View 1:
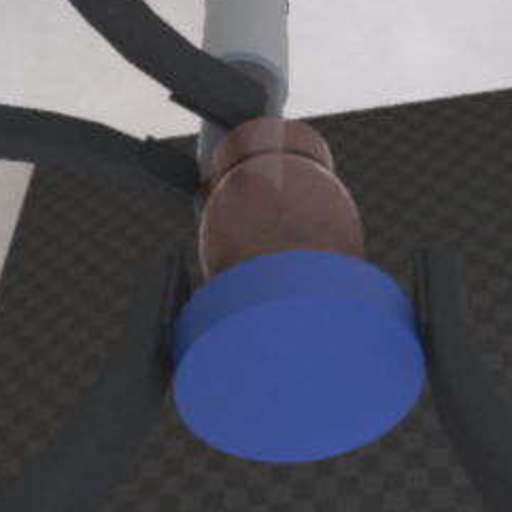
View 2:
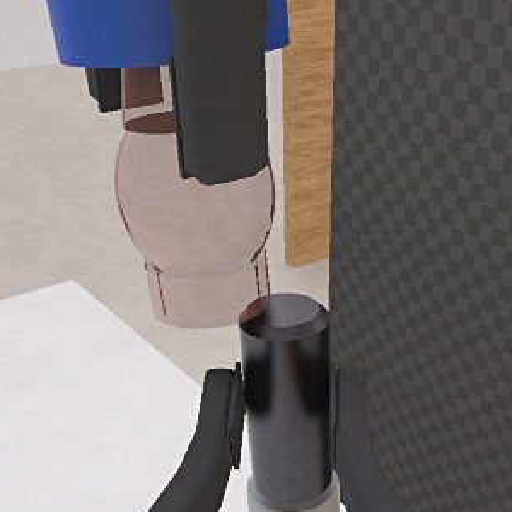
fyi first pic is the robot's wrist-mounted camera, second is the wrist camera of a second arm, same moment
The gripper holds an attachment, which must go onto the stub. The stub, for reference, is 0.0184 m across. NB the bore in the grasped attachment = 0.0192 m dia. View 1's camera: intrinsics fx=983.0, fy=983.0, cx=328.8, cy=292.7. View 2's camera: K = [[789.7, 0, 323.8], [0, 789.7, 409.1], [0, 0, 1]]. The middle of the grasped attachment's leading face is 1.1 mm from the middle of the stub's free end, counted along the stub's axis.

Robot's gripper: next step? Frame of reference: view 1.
Tilt the attachment's rear end 5° left, pivoting on its leading end. Shift the attachment 6.2 mm left and 12.5 mm away from the camera. Then guide it straight on.
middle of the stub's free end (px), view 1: (238, 212)
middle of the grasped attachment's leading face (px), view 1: (271, 166)
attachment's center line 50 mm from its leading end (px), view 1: (297, 359)
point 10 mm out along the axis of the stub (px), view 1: (237, 245)
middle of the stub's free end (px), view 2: (283, 309)
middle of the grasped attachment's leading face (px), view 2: (212, 304)
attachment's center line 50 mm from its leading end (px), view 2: (172, 24)
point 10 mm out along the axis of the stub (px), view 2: (280, 262)
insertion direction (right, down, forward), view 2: [0.02, 0.82, 0.57]
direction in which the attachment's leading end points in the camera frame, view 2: [0.06, 0.86, 0.51]
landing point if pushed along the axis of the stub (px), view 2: (213, 309)
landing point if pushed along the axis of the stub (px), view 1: (271, 163)
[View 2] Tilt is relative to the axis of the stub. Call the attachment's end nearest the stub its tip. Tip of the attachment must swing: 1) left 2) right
1
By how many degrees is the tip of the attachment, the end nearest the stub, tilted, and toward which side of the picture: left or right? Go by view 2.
2° to the right
